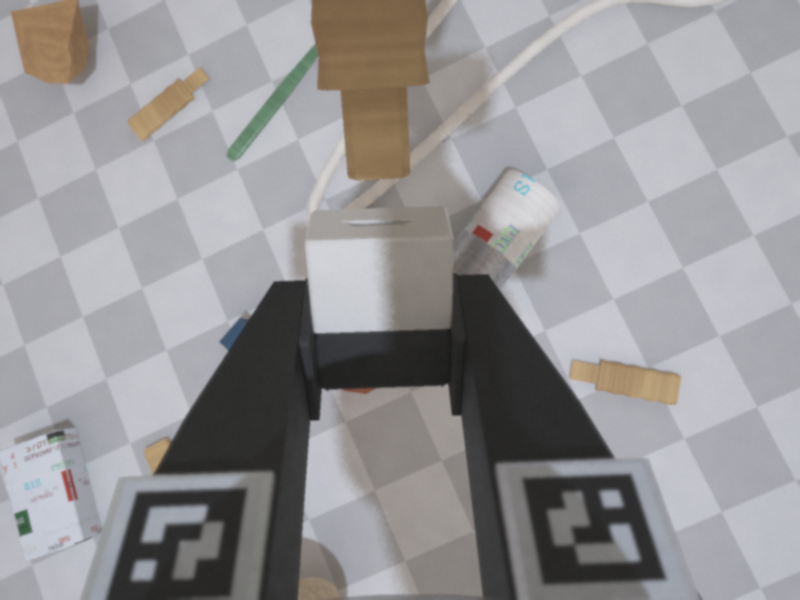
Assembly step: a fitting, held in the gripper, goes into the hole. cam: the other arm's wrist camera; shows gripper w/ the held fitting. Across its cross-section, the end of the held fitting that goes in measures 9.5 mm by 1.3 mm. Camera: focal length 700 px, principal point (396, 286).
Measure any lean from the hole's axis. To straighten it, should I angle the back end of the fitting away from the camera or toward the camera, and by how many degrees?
Toward the camera, 3 degrees
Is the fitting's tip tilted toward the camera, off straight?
Yes.
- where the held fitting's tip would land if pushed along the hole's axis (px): (379, 201)
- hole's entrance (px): (378, 222)
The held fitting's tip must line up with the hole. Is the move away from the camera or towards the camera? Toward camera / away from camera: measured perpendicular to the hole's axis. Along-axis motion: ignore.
towards
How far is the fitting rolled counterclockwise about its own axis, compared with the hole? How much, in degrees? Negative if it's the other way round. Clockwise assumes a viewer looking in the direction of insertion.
0
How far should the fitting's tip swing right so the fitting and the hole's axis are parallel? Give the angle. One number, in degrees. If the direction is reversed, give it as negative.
-1
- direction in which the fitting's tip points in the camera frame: [0.05, 0.89, 0.45]
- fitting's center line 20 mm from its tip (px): (370, 37)
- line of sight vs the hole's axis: 66°
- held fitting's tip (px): (379, 178)
